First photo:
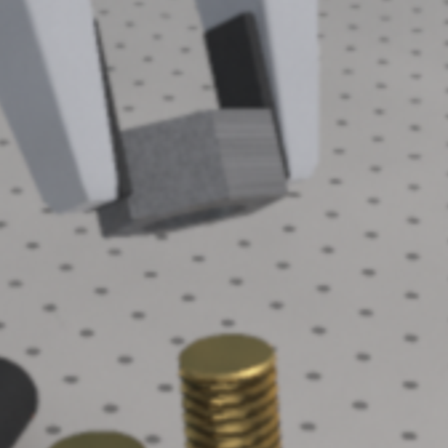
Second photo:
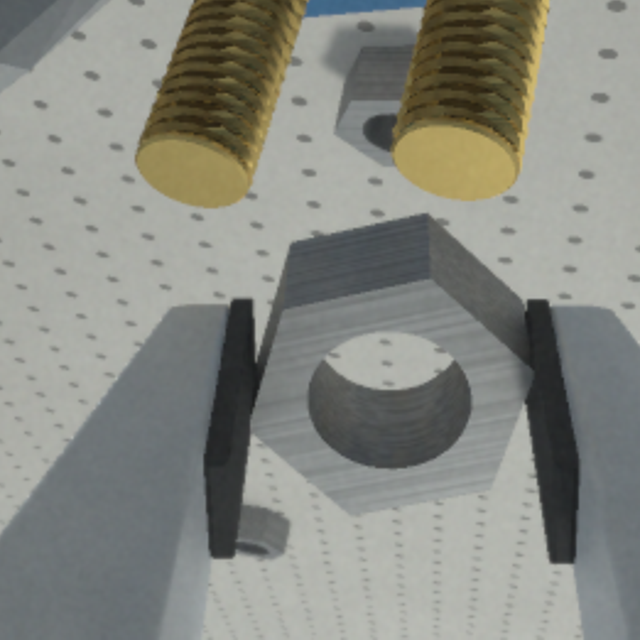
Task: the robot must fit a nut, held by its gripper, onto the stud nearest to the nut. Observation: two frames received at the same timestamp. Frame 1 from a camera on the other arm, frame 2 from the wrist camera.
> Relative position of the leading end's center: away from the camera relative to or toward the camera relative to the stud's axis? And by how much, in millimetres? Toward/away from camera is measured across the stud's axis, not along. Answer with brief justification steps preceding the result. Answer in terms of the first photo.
The first photo: leading end at [194, 217], stud at [226, 353]
The second photo: leading end at [388, 326], stud at [453, 164]
Let g be the gap along the axis, d the offset away from the first photo's camera, and s the offset to the right in the first photo
s ≈ -2.4 mm
In the first photo it looks 15.6 mm out along the axis: 0.9 g + 0.44 d = 15.6
In the second photo it looks 14.0 mm out along the axis: 0.81 g - 0.5 d + 0.31 s = 14.0
Solving: g = 17.7 mm, d = -0.8 mm
=> 0.8 mm toward
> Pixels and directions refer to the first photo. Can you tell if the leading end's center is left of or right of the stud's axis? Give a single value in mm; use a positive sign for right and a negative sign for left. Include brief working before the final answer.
Leading end at [194, 217], stud at [226, 353]
Gap along the axis ≈ 17.7 mm
Pushed straight on, it lands at [205, 357]
Its miss has a component of 20.8 px left
Scale that way ≈ 8.51 px/mm
Offset = 20.8 / 8.51 = 2.4 mm
=> -2.4
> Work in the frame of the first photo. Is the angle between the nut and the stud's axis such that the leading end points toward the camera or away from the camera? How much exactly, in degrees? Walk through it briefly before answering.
If it were straight, the nut would be seen about 68° from end-on
It's seen about 97° from end-on
Its back end leans 97 - 68 = 29° away from the camera, so its leading end points toward the camera
=> 29 degrees toward
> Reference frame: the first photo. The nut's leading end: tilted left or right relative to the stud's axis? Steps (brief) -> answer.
Leading end at [194, 217]
10 mm back along its center line: [176, 133]
If it were straight, that would be at [188, 135]
The difference has a component of 11.7 px left
At about 8.78 px/mm, that's 11.7 / 8.78 = 1.3 mm
Its back end leans asin(1.3 / 10) = 7° that way, so its leading end points right
=> right
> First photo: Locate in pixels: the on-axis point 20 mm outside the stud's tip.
[214, 195]
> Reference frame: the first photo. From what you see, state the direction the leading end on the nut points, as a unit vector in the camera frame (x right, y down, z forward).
[0.20, 0.97, -0.17]
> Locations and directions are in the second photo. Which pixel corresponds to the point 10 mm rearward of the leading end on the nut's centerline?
[389, 400]
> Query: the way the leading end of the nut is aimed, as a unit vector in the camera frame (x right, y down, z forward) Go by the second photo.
[0.06, -0.38, 0.92]
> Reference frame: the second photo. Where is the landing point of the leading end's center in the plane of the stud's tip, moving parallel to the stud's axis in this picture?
[427, 154]
